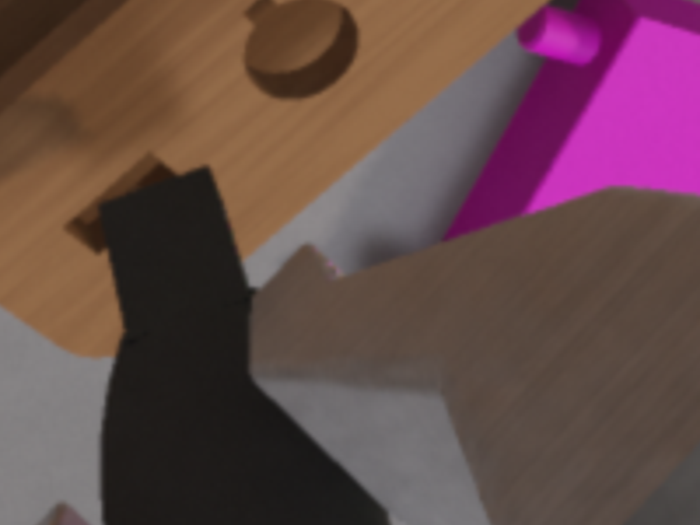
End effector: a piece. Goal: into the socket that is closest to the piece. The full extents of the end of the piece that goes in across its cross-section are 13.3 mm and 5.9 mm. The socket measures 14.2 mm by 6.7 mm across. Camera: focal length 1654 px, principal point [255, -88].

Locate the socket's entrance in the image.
[123, 203]
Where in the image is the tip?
[160, 200]
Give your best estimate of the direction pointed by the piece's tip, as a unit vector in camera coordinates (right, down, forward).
[-0.22, -0.51, 0.83]
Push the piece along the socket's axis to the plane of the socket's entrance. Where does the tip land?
[142, 155]
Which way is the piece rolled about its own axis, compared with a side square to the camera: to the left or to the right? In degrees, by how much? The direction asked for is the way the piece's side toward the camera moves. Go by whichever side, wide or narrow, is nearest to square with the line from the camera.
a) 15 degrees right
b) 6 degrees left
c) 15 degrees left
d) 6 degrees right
b
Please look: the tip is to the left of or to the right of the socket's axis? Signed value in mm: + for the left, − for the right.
-4.1
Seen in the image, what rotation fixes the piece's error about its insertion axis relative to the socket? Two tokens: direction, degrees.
anticlockwise 23
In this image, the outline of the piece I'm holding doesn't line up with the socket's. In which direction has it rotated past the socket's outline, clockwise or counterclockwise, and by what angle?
Clockwise, 23°.
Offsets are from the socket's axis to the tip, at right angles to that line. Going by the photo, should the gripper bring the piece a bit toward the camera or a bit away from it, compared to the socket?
A bit away from the camera, 5.7 mm.
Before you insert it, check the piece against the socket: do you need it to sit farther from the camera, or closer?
Farther
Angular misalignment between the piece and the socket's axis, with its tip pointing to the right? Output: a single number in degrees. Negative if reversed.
+5
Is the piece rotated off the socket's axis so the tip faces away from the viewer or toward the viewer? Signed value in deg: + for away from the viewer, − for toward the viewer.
-2
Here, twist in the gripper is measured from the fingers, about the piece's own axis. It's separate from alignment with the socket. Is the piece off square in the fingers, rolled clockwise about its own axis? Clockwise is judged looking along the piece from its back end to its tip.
Yes
